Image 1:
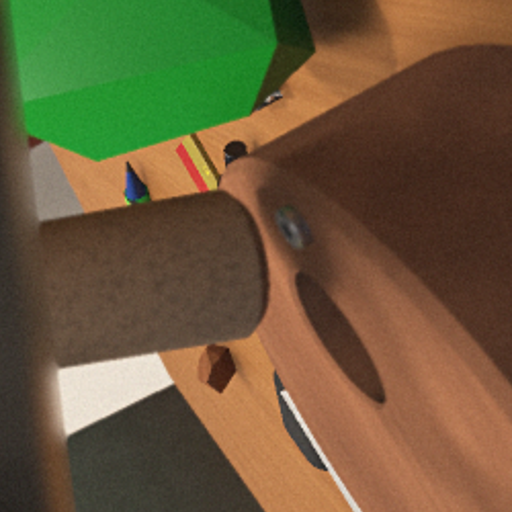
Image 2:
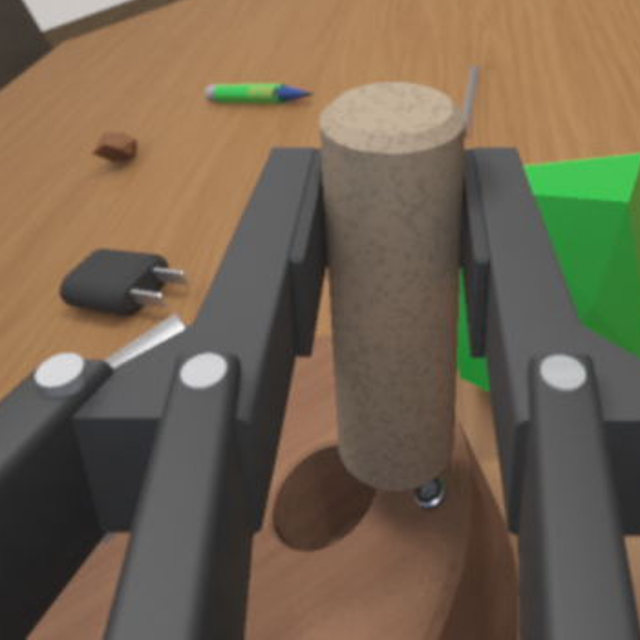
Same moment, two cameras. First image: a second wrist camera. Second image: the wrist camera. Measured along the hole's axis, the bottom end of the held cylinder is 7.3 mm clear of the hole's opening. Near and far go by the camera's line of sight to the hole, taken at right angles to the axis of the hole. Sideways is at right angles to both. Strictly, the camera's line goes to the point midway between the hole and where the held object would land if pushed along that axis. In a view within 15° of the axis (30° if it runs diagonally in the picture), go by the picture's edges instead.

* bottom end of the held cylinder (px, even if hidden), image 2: [396, 445]
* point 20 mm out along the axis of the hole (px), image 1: [213, 396]
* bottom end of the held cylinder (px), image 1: [242, 261]
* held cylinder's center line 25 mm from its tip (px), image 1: [77, 290]
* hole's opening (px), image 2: [323, 492]

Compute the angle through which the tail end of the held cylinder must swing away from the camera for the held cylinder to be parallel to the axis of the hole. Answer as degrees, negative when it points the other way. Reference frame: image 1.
10
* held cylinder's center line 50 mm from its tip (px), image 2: [393, 237]

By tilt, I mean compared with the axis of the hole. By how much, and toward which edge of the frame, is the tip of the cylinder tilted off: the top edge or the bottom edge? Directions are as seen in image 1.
17° toward the bottom edge

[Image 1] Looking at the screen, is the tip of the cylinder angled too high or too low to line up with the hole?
Too low
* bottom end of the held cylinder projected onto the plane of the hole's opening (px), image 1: [289, 238]

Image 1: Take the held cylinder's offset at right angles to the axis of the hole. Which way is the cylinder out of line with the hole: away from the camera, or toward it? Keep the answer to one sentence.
It is out of line toward the camera.

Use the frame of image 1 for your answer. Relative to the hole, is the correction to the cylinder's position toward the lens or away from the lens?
Away from the lens
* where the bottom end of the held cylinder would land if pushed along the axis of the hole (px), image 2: [408, 469]
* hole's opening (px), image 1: [333, 338]
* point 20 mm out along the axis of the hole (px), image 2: [283, 426]
